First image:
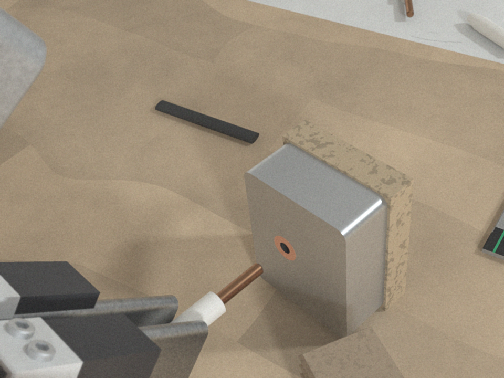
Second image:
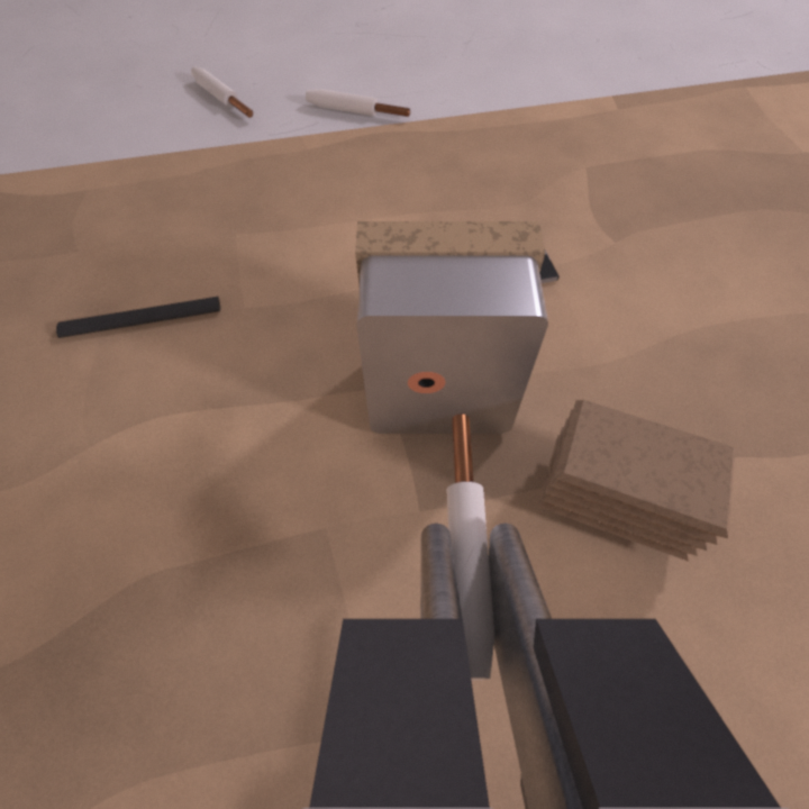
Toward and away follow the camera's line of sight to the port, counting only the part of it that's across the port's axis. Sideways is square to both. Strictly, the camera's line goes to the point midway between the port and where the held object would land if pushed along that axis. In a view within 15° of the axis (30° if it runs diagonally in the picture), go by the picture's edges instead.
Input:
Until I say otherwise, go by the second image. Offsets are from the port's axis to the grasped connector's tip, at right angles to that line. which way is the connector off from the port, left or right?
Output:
right
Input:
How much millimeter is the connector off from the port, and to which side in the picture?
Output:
8.1 mm to the right
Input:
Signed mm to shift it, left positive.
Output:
8.1 mm
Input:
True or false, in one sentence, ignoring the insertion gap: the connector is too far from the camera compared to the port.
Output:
False, it is not too far from the camera.
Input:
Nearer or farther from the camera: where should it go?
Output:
farther
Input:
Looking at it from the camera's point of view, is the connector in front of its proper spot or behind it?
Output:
front
